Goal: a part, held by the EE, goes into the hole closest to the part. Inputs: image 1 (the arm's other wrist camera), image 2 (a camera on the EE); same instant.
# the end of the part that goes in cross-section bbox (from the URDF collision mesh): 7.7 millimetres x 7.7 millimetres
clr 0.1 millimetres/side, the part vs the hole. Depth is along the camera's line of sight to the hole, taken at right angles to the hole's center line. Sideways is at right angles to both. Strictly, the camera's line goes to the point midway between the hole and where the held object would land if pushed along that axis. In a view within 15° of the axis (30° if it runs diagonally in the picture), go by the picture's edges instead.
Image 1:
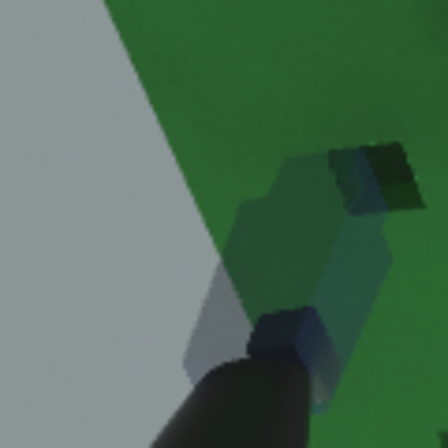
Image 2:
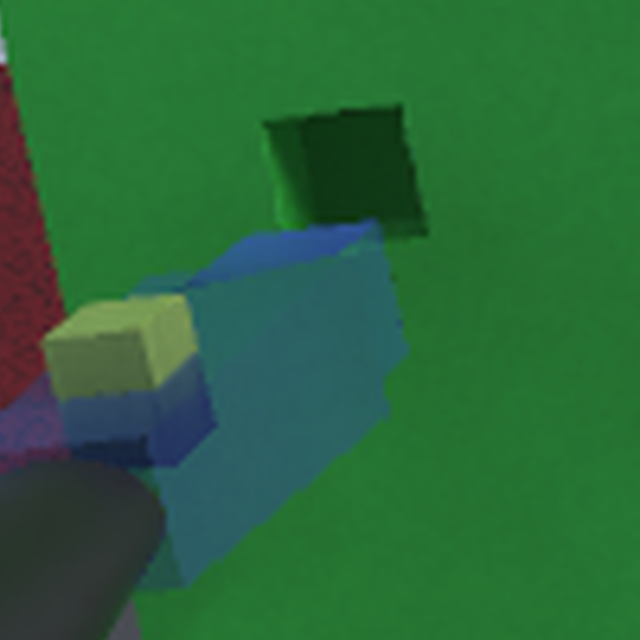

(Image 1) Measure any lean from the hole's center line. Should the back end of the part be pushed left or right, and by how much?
Left, 3°
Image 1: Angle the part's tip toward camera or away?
toward
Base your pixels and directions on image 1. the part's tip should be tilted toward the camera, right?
yes
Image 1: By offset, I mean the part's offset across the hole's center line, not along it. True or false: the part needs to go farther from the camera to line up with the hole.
True
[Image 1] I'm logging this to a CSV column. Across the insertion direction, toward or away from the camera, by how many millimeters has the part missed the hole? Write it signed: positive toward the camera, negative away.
3
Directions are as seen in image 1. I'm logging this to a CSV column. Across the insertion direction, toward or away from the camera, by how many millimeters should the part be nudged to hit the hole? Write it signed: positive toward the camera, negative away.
-3
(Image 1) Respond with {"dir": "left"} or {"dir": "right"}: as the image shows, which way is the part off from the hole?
{"dir": "left"}
